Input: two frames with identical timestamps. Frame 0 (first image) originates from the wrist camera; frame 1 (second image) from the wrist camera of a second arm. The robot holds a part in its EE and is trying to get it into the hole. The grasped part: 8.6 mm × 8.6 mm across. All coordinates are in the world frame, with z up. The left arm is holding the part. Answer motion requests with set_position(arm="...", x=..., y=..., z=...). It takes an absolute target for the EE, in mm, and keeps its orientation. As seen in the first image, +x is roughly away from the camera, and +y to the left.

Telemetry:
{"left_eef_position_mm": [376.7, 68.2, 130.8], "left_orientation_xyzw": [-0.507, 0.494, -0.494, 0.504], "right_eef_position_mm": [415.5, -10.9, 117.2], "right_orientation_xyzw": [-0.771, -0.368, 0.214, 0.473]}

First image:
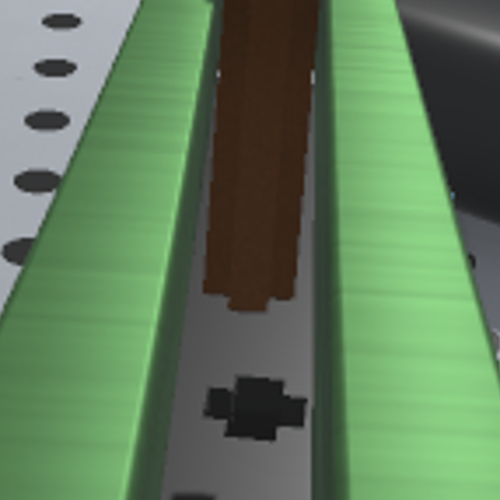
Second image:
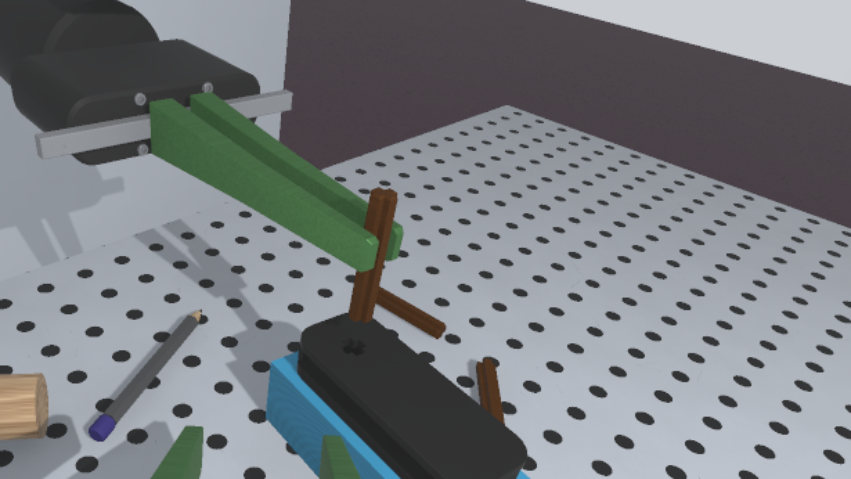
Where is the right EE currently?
[415.5, -10.9, 117.2]
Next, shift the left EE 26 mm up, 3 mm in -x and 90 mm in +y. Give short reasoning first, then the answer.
Now at [376.7, 68.2, 130.8]
Move by [-3.0, 90.0, 26.0]
x: 376.7 - 3.0 = 373.7
y: 68.2 + 90.0 = 158.2
z: 130.8 + 26.0 = 156.8
Answer: set_position(arm="left", x=373.7, y=158.2, z=156.8)
